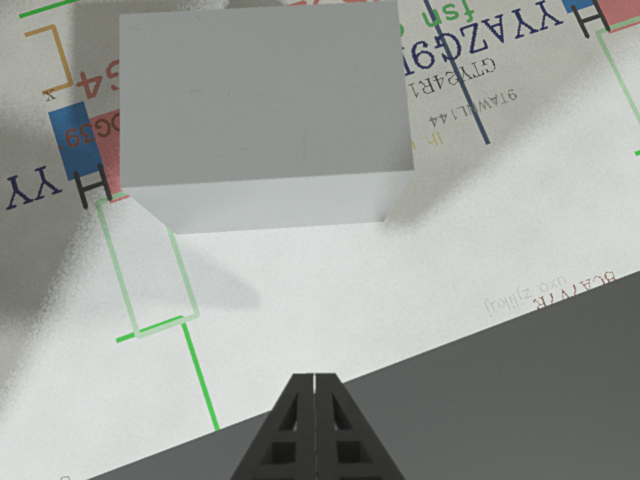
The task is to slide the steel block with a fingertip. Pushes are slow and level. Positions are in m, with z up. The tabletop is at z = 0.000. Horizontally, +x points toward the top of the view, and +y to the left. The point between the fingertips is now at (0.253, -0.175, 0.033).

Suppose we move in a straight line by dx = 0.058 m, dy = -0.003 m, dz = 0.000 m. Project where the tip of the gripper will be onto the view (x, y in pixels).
(326, 139)

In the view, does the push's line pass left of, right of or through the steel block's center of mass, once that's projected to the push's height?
Right of it

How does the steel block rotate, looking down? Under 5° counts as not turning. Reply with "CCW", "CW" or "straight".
CCW

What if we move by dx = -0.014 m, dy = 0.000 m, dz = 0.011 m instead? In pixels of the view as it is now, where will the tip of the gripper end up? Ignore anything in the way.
(314, 455)
